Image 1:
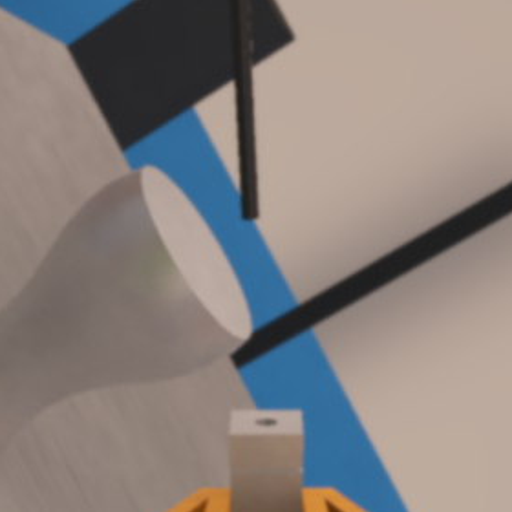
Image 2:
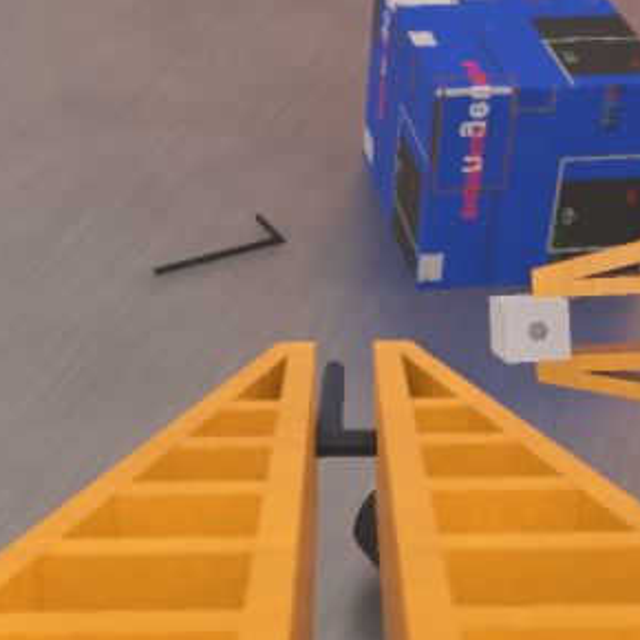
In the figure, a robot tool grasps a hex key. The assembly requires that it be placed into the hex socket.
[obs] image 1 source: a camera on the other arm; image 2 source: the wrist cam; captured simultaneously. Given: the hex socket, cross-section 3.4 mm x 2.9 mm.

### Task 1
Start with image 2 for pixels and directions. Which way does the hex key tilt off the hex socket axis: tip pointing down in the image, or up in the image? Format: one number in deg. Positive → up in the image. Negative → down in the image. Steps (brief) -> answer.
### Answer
Tip at [333, 369]
50 mm back along its center line: [328, 431]
If it were straight, that would be at [333, 410]
The difference has a component of 21.6 px down in the image
At about 9.1 px/mm, that's 21.6 / 9.1 = 2.4 mm
Its rear end leans asin(2.4 / 50) = 3° that way, so its tip points up in the image
So: 3
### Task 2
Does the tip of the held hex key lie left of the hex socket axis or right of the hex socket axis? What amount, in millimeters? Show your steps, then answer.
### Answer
Tip at [333, 369], hex socket at [537, 331]
Gap along the axis ≈ 21.9 mm
Pushed straight in, it lands at [334, 357]
Its miss has a component of 203.4 px left
Scale that way ≈ 6.34 px/mm
Offset = 203.4 / 6.34 = 32.1 mm
So: 32.1 mm left
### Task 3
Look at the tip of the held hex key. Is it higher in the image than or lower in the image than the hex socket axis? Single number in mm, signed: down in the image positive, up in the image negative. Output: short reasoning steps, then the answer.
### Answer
Tip at [333, 369], hex socket at [537, 331]
Gap along the axis ≈ 21.9 mm
Pushed straight in, it lands at [334, 357]
Its miss has a component of 26.2 px down in the image
Scale that way ≈ 6.32 px/mm
Offset = 26.2 / 6.32 = 4.1 mm
So: 4.1
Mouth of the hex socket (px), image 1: [266, 422]
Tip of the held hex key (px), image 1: [250, 218]
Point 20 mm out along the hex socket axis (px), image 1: [266, 273]
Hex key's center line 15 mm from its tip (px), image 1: [245, 116]
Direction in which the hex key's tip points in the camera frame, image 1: [0.05, 0.94, 0.34]
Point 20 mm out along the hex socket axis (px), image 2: [556, 339]
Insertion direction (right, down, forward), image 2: [0.01, -0.04, 1.00]
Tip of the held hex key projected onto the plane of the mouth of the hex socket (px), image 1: [251, 358]
